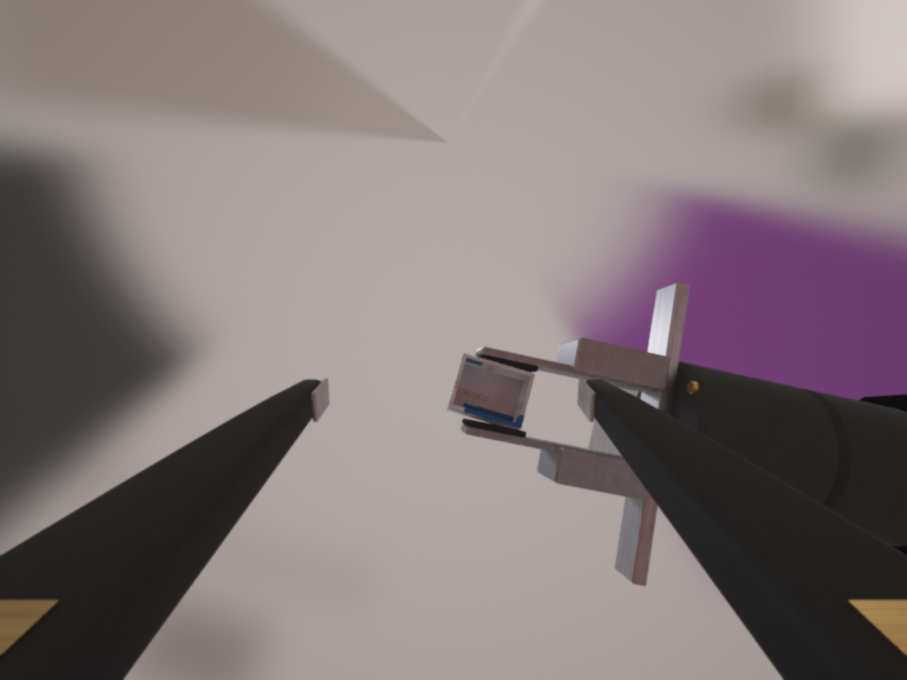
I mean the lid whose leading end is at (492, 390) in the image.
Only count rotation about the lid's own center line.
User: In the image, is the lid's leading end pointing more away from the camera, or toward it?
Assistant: Toward

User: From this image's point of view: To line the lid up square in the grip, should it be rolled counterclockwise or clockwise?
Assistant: Counterclockwise

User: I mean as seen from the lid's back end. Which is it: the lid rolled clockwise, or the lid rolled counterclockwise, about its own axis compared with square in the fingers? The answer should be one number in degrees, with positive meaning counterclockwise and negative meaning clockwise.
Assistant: +4.9

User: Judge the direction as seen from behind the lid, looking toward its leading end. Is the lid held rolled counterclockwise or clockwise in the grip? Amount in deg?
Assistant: Counterclockwise, 4.9°

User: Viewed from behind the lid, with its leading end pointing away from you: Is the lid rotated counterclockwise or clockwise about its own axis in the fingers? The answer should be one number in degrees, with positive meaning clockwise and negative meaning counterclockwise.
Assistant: -4.9
